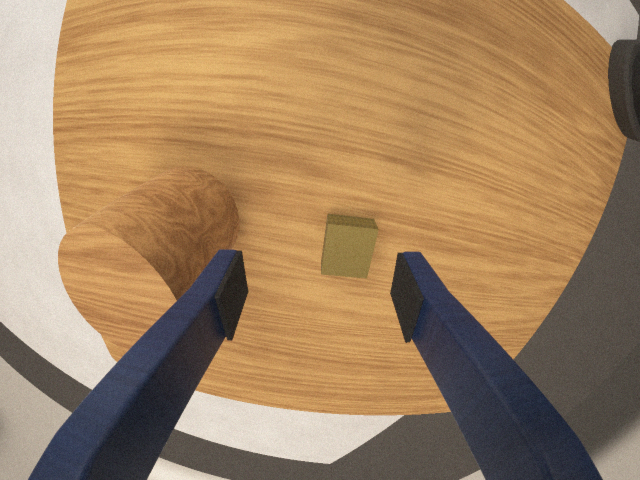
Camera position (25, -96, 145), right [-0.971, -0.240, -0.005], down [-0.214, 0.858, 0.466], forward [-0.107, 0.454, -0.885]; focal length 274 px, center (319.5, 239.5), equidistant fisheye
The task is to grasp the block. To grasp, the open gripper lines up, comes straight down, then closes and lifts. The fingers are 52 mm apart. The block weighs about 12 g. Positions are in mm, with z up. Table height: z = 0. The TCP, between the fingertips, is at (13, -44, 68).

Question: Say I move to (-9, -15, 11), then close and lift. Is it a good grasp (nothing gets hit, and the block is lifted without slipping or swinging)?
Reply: Yes
